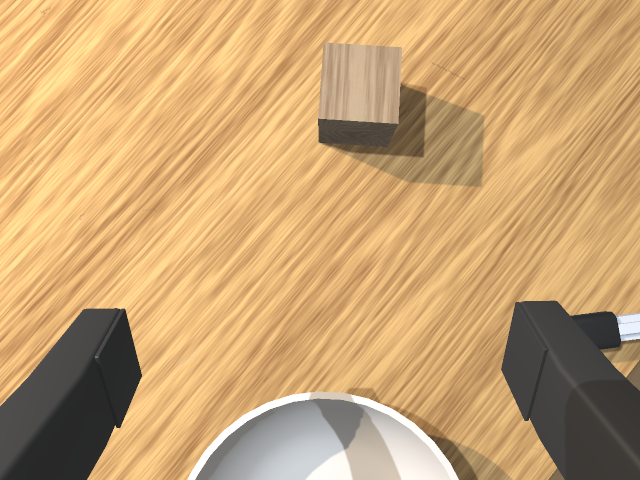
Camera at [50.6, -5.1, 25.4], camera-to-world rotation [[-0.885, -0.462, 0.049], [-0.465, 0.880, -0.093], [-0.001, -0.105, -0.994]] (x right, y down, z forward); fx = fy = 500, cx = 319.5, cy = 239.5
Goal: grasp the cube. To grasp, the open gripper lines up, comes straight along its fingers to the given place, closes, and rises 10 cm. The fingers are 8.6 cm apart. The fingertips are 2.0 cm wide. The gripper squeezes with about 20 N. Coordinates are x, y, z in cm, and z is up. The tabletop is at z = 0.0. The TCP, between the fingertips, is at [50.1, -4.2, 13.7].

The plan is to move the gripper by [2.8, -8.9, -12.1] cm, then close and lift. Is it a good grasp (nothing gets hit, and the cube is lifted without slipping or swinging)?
Yes

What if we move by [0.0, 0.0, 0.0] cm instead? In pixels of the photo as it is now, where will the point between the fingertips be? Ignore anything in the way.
[320, 340]

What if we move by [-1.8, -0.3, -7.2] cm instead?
[367, 337]

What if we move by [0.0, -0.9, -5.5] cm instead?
[332, 302]
